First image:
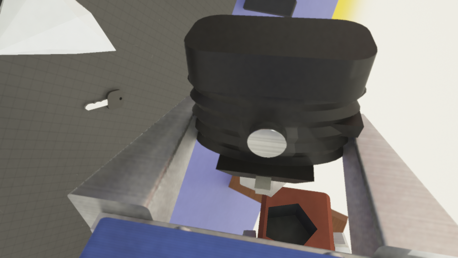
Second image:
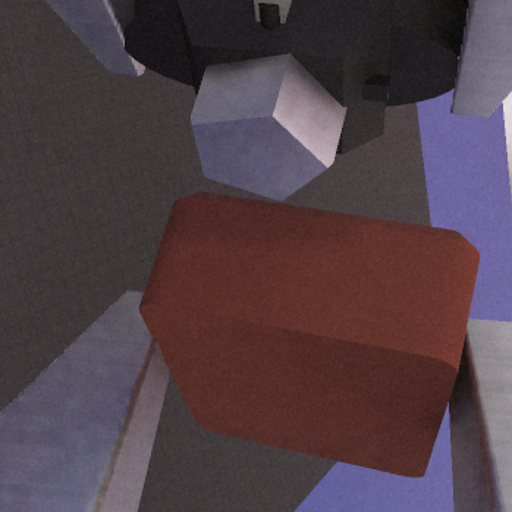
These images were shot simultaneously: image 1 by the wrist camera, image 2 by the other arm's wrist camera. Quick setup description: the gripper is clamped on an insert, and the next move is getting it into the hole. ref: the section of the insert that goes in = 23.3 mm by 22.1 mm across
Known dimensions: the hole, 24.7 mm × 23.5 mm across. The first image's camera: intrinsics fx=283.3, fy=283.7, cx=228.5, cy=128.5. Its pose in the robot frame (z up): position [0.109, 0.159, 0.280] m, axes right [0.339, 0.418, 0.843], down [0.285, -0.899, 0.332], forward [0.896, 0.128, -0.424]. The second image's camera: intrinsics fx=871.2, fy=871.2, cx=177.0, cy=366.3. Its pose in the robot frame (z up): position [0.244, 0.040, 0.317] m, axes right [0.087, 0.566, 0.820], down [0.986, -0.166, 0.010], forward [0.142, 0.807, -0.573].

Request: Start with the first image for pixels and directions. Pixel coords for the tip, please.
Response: (264, 175)

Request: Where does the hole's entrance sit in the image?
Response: (289, 224)

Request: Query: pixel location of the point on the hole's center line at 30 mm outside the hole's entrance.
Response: (299, 187)

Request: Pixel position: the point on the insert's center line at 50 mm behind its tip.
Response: (273, 75)

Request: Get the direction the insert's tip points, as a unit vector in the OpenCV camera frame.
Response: [0.03, 0.75, 0.66]

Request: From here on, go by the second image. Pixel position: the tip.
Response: (255, 159)

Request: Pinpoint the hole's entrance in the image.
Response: (304, 293)

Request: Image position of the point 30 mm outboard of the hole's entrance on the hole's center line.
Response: (352, 113)

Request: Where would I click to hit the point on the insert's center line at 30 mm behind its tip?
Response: (296, 14)

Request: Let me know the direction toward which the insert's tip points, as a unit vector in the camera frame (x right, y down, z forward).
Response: [-0.26, 0.90, -0.34]

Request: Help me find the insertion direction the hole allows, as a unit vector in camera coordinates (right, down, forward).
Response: [-0.28, 0.91, -0.31]

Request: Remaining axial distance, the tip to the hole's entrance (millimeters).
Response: 25.1 mm

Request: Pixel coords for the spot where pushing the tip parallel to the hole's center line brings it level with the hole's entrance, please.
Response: (213, 299)

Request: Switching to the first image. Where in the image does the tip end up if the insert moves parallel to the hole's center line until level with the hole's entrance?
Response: (260, 205)

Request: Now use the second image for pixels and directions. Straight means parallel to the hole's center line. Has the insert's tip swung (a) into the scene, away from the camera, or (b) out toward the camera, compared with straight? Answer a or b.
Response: b

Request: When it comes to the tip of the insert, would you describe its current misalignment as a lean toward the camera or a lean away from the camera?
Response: Toward

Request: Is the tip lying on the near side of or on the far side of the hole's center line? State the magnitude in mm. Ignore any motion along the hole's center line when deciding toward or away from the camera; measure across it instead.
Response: Far side, 10.6 mm

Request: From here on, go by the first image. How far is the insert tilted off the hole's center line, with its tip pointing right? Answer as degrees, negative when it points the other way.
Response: 1
